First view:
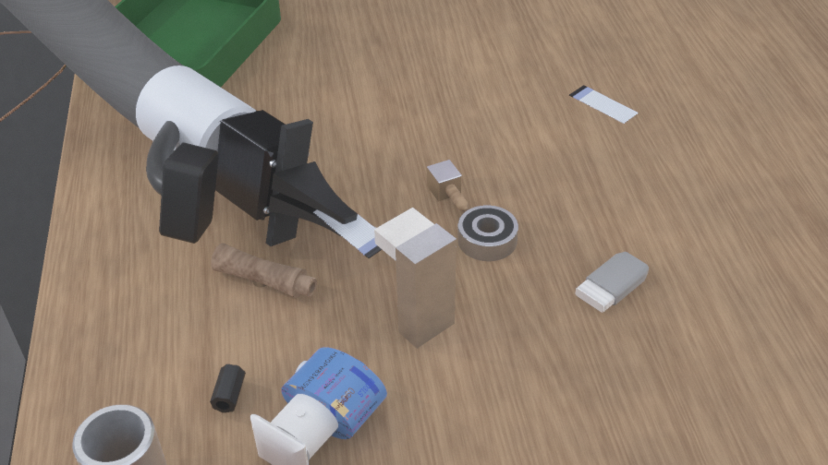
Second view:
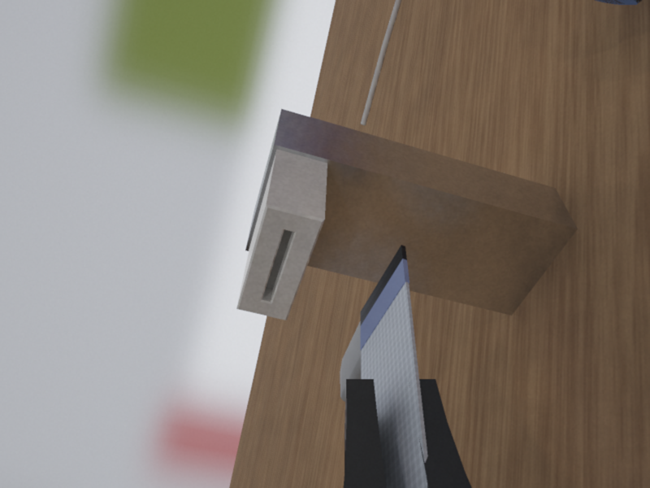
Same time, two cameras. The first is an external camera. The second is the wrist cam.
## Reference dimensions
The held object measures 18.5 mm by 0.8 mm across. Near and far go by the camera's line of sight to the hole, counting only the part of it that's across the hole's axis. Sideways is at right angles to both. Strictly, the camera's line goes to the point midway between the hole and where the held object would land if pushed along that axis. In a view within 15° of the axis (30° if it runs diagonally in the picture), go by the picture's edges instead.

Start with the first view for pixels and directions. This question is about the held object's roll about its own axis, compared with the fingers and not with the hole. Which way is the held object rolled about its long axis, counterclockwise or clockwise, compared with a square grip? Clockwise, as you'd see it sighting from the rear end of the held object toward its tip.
clockwise
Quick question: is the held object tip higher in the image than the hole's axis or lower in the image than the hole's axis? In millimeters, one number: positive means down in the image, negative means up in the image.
16.4
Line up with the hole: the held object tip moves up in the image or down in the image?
up
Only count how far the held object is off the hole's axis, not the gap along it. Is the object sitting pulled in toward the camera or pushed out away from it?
Pushed out away from the camera, 12.3 mm.
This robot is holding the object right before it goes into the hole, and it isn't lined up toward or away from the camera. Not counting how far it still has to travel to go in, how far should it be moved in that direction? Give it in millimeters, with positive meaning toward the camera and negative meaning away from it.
+12.3 mm
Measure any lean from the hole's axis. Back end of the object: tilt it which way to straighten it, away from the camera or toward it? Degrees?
Away from the camera, 2.4°
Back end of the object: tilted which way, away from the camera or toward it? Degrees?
Toward the camera, 2.4°
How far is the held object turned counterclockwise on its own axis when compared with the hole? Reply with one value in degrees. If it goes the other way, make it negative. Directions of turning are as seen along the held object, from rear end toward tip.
-4.5
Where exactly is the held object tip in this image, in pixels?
(380, 250)
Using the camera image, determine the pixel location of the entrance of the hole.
(393, 225)
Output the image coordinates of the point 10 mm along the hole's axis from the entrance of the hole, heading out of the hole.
(382, 216)
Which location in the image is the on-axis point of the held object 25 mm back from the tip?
(353, 228)
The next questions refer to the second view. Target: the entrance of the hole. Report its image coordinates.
(277, 268)
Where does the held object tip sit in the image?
(381, 280)
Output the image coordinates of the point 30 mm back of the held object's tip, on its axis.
(388, 416)
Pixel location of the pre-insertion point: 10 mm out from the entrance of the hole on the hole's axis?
(271, 305)
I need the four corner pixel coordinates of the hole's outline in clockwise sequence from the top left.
(284, 230), (294, 233), (270, 302), (261, 300)
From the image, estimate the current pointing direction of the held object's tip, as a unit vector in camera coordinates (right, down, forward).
[0.05, -0.61, 0.79]
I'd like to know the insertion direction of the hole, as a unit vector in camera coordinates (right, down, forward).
[0.03, -0.63, 0.77]
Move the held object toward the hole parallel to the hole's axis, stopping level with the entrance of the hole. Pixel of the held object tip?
(380, 265)
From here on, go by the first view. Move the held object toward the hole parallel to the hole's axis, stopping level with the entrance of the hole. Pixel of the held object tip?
(385, 254)
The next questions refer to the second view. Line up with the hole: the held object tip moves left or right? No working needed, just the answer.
left
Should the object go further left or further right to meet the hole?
left
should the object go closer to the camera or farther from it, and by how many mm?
farther from the camera, 1.8 mm
